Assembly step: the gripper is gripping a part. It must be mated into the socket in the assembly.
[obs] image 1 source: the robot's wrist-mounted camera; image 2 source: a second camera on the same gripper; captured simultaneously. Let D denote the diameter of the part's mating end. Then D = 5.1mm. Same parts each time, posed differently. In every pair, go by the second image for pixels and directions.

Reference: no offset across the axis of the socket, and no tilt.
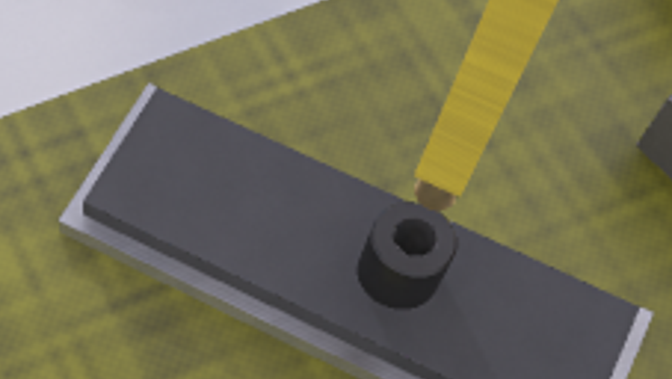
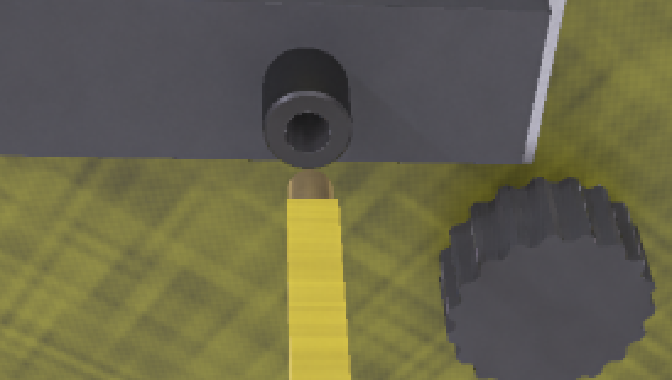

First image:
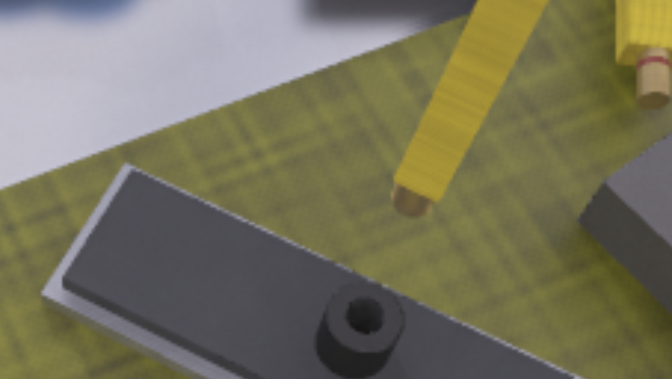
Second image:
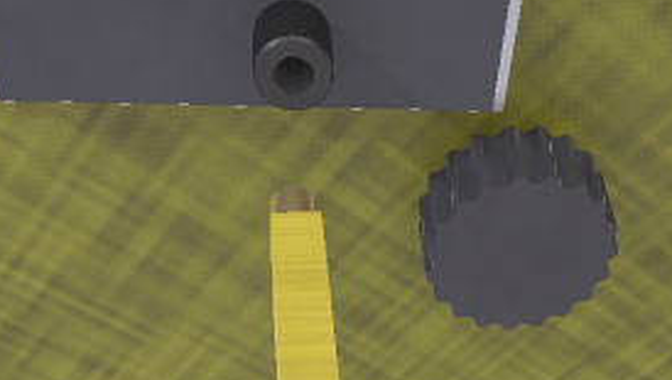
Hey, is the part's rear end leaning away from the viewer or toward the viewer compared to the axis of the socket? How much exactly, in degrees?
2° toward
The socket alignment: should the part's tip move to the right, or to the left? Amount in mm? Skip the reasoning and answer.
0.7 mm right
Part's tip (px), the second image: (292, 203)
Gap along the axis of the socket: 28.8 mm

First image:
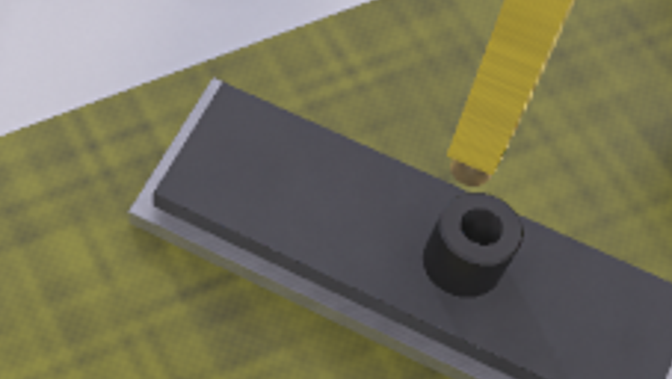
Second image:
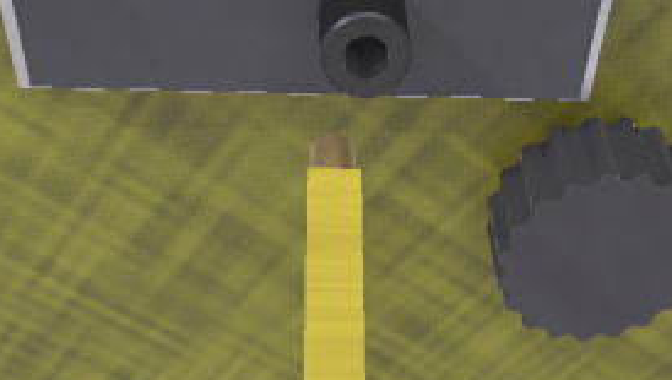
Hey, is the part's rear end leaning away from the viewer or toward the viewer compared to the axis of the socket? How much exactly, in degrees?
5° away
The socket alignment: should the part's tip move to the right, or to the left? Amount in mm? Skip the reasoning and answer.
4.8 mm right
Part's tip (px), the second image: (332, 150)
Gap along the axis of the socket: 14.5 mm

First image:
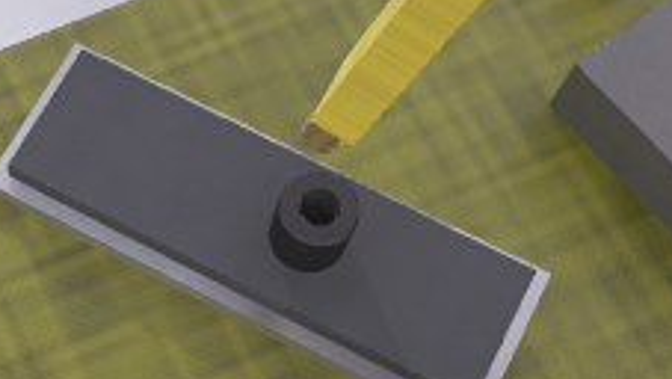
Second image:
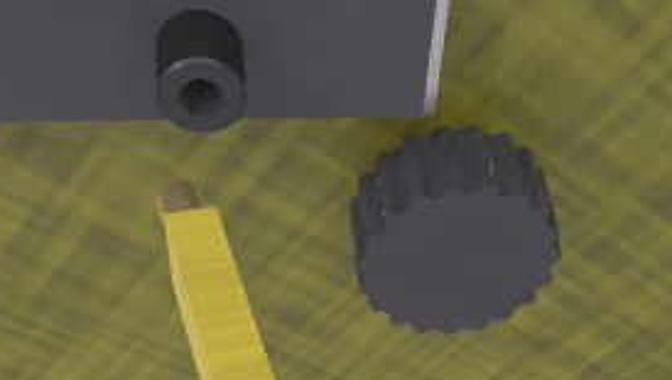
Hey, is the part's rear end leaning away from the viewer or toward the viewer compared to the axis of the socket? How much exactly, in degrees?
5° toward
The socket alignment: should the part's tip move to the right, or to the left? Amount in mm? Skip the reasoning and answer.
3.1 mm right
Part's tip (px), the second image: (178, 198)
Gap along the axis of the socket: 17.5 mm
